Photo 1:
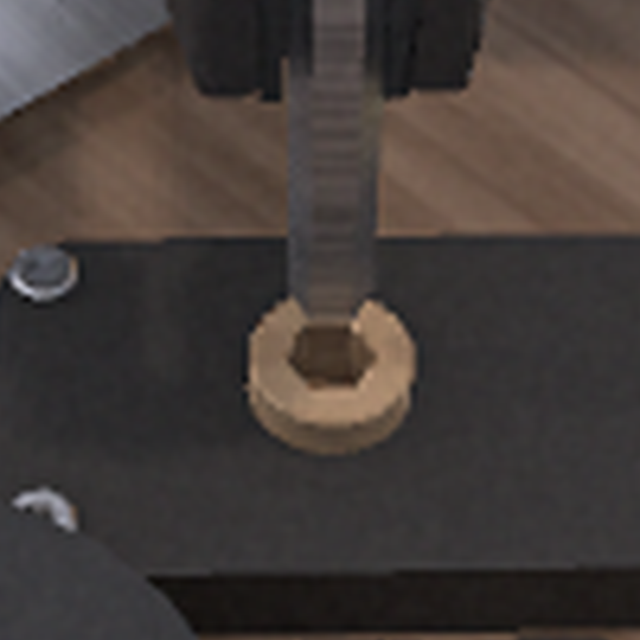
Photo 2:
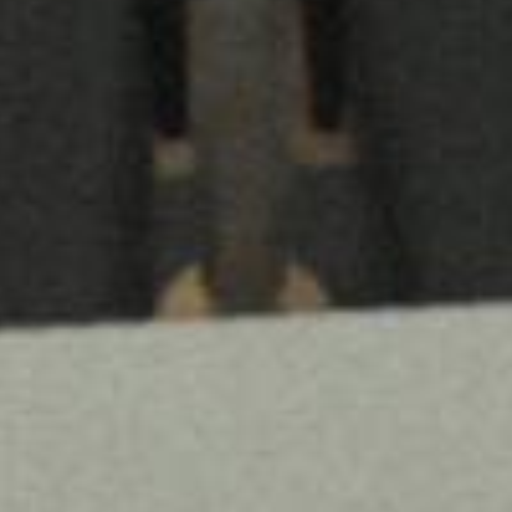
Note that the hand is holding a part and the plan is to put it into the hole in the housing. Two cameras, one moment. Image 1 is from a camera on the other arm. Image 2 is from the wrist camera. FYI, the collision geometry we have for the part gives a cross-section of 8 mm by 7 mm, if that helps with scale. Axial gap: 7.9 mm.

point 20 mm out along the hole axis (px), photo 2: [228, 185]
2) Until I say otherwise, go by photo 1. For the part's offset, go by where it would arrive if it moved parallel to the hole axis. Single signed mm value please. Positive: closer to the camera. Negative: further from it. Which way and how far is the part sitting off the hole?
-1.4
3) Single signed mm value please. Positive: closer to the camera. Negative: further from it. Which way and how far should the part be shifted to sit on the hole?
1.4
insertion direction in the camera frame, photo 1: [-0.03, 0.51, 0.86]
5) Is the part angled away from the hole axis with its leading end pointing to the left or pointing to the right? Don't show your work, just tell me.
right
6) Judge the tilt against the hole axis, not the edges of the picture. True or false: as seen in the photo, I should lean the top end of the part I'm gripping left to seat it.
False
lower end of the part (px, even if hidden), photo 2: [243, 285]
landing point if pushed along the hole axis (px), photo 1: [326, 343]
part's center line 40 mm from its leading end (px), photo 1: [336, 30]
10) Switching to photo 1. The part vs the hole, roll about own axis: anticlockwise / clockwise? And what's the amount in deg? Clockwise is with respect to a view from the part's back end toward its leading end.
clockwise, 2°
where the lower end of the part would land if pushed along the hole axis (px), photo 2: [248, 335]
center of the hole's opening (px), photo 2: [243, 322]
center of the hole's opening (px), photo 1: [331, 355]
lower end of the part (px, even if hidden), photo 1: [331, 293]
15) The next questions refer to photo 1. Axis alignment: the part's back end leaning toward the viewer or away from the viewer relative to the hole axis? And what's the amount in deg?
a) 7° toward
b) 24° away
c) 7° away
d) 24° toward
a
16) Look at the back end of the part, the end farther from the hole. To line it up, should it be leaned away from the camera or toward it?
Away
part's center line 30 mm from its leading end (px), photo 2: [237, 18]
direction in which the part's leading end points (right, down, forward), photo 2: [0.05, 0.78, 0.62]
